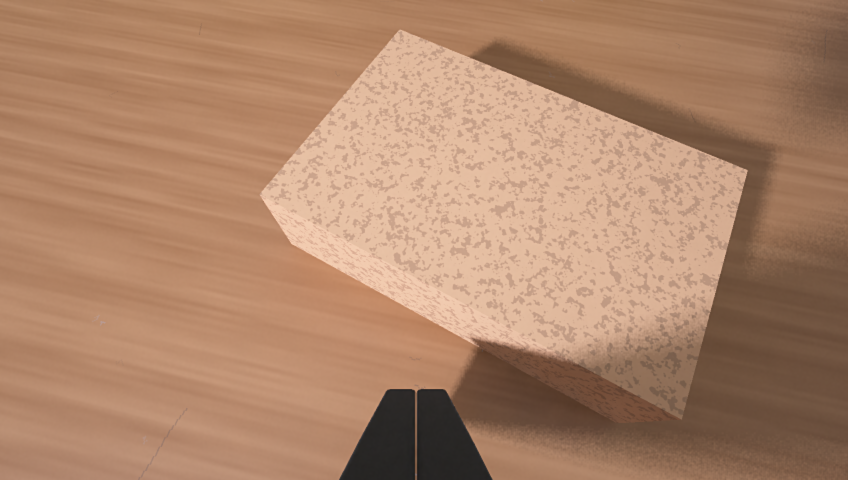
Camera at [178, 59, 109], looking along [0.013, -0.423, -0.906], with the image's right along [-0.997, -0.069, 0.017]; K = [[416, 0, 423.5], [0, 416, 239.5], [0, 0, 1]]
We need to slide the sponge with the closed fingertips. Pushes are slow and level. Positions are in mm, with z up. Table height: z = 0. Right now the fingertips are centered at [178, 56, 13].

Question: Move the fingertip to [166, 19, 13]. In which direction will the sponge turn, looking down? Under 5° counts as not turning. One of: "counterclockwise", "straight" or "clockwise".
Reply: straight

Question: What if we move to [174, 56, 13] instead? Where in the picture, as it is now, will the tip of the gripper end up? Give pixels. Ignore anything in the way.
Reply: [433, 421]

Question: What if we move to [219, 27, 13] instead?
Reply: [255, 276]

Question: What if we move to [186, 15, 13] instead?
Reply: [397, 240]

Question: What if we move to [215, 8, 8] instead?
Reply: [293, 218]
